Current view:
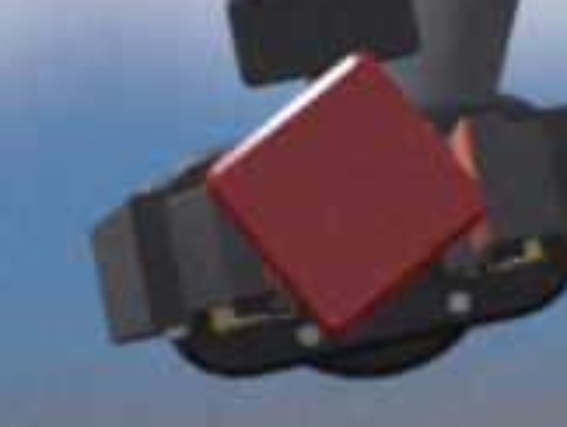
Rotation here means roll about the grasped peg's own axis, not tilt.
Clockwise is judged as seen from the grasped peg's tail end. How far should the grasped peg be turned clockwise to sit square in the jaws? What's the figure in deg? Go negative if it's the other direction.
-27
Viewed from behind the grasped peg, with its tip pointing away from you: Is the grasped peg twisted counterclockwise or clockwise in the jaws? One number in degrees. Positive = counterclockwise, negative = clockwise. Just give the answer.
-27
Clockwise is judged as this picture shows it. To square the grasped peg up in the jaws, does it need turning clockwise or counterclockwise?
Clockwise
